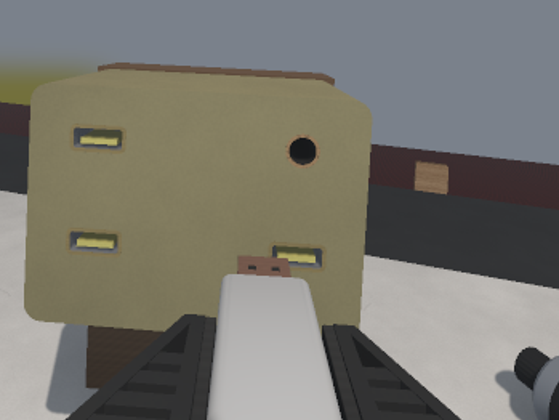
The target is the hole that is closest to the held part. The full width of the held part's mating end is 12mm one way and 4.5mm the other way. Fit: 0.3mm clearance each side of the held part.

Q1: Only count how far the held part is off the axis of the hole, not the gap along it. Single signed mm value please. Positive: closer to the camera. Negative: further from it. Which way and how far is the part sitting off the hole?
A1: 1.8
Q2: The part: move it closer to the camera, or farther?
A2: Farther
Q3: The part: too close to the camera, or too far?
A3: Too close
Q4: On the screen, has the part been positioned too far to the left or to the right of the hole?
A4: It has been positioned too far to the left.
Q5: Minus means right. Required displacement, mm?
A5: -8.6 mm
